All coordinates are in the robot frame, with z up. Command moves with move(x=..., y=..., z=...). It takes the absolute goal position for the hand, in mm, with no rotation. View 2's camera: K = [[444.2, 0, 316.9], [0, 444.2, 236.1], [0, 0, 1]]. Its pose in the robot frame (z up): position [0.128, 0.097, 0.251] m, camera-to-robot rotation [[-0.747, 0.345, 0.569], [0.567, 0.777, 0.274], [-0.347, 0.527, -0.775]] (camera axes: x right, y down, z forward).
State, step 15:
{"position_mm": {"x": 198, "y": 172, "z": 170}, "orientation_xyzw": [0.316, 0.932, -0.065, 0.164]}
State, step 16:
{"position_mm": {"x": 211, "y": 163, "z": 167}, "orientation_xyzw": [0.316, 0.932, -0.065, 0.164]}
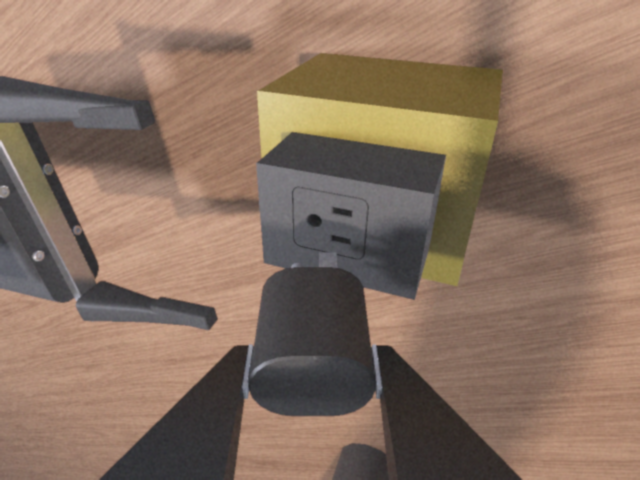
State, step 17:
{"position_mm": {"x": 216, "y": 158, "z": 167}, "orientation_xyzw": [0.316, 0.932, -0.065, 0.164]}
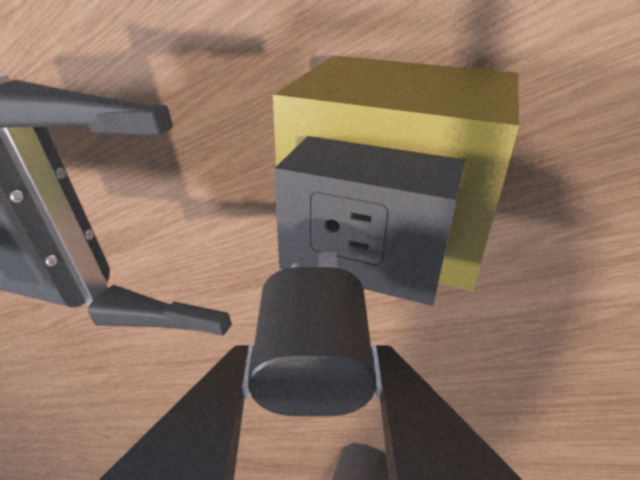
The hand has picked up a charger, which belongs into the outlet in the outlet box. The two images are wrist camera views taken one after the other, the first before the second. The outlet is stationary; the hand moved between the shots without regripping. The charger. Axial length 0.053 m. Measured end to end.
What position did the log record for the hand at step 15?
{"x": 198, "y": 172, "z": 170}

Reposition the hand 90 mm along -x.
move(x=126, y=158, z=167)

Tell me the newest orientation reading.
[0.316, 0.932, -0.065, 0.164]
